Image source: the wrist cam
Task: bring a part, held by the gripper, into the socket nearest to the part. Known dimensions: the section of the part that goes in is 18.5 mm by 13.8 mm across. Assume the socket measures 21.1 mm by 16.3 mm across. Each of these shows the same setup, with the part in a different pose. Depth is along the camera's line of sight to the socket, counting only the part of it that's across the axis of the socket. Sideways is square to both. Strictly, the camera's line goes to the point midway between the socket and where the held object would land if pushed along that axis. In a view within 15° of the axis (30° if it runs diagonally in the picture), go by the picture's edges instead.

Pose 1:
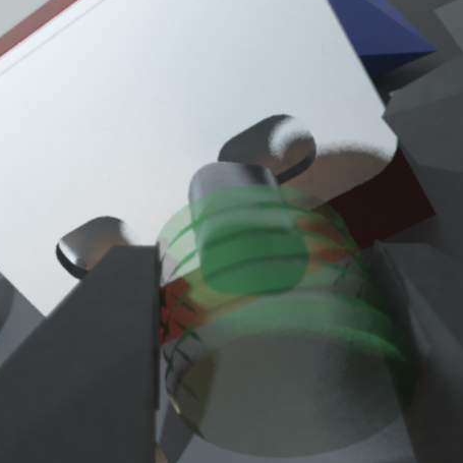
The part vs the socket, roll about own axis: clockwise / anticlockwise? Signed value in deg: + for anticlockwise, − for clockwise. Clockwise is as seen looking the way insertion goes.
-41
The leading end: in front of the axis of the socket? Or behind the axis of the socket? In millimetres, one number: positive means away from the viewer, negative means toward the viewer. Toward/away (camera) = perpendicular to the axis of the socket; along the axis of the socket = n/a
0
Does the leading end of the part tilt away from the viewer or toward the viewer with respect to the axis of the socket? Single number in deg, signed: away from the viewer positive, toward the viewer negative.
-3
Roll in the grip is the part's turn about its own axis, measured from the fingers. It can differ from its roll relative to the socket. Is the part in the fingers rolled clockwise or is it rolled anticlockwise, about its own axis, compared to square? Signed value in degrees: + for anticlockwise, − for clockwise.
-9
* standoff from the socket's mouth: 10 mm

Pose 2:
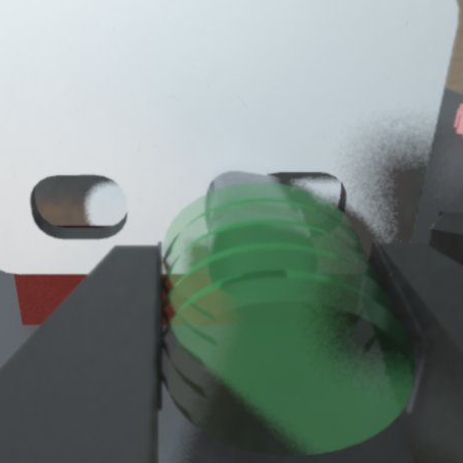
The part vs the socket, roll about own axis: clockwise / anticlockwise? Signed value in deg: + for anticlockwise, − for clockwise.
-10
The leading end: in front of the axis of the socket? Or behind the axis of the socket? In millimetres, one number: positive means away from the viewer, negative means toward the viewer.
-5
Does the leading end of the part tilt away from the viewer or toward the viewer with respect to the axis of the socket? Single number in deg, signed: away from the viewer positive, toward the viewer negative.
2
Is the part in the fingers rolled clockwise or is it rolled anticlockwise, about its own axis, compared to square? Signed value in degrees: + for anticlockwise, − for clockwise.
-10
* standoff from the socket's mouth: 1 mm

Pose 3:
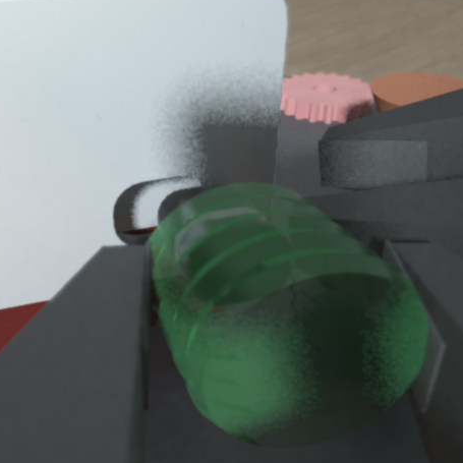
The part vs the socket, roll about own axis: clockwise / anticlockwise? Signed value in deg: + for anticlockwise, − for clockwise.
-1
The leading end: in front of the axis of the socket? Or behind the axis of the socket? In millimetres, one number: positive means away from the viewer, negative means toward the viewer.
4
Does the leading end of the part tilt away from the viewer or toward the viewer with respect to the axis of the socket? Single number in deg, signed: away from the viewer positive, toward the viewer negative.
8
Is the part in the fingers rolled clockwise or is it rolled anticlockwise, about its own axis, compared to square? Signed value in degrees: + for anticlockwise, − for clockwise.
2
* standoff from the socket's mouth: 3 mm

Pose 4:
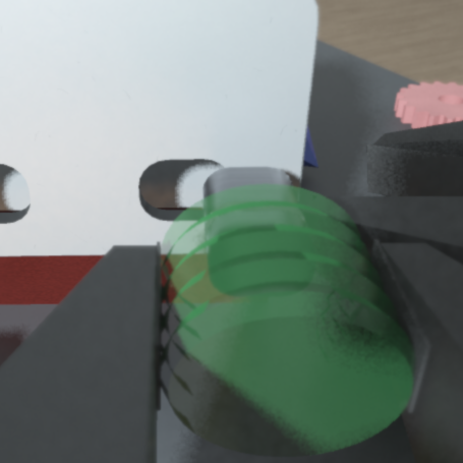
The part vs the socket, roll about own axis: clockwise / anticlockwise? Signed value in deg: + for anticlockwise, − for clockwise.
0
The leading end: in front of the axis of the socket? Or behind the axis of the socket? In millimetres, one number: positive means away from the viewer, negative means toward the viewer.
-3
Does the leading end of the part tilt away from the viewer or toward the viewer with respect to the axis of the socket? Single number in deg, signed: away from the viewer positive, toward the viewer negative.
0
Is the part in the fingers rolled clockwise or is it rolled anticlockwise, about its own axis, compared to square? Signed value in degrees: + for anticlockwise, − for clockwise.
0
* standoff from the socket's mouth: 9 mm

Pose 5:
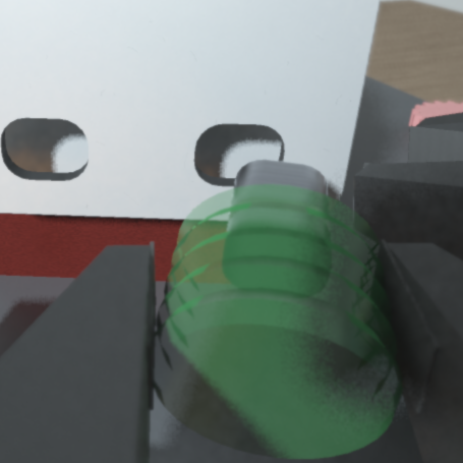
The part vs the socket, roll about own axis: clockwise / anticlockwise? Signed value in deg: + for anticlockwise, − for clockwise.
-1
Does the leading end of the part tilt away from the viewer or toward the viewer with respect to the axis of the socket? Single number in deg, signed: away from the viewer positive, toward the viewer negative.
-3
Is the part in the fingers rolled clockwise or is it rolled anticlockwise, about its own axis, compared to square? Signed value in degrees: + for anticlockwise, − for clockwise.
-3
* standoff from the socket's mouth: 20 mm
